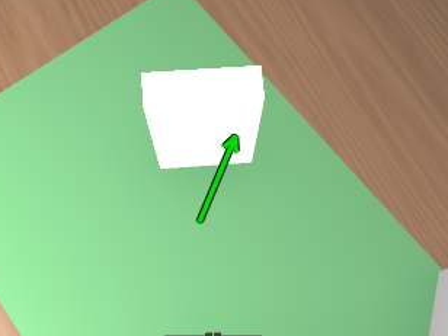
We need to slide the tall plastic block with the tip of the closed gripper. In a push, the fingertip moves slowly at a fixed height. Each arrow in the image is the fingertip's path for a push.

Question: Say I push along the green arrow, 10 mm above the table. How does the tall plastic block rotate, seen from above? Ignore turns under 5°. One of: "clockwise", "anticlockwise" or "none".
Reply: anticlockwise
